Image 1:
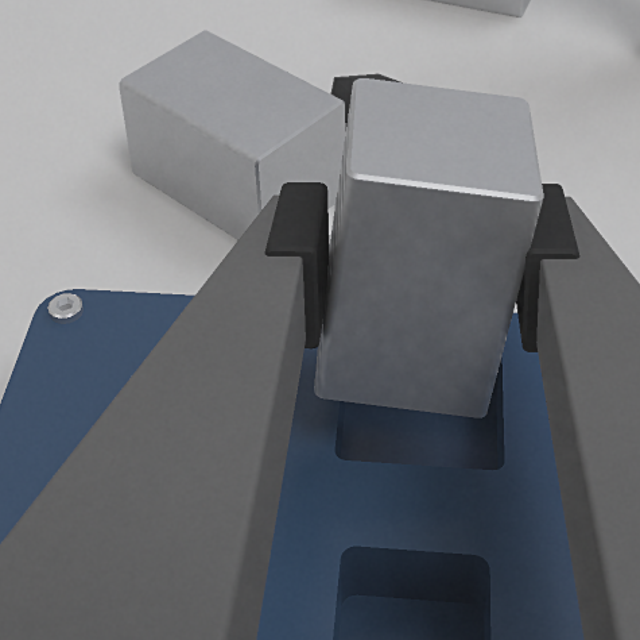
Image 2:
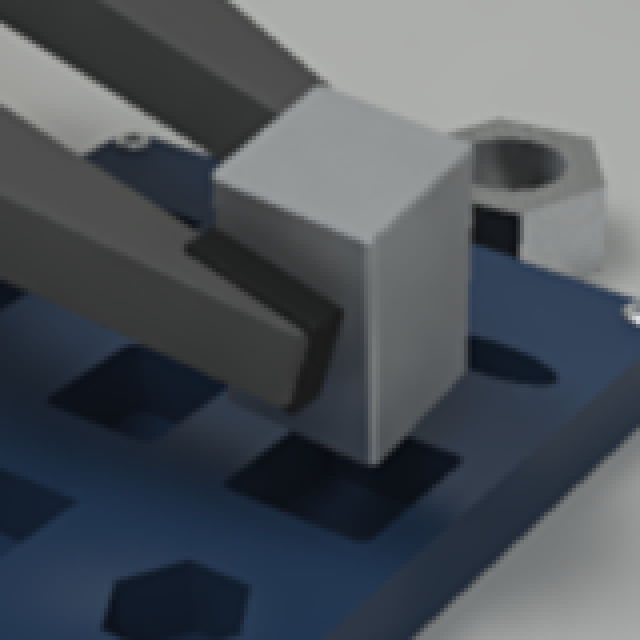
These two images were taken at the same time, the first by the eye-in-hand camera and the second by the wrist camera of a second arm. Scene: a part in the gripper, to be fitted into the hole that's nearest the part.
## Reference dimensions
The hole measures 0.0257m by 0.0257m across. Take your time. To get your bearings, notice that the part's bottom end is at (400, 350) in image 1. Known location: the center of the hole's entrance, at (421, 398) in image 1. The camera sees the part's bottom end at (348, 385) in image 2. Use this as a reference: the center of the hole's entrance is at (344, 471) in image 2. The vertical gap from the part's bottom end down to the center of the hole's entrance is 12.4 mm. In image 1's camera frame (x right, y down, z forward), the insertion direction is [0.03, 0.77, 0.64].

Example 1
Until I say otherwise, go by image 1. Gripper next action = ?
Swing the part's upper end 7° left and 6° towards the camera, pivoting on its lower end. Move the part 4 mm right and 1 mm away from the camera. Then guide it straight in.
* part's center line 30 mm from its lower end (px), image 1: (432, 190)
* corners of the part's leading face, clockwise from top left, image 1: (325, 290), (475, 308), (483, 418), (316, 397)
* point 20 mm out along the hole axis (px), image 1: (425, 310)
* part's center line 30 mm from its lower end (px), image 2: (345, 216)
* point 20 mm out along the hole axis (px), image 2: (340, 354)
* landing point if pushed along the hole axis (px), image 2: (350, 457)
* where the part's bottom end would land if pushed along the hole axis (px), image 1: (398, 404)
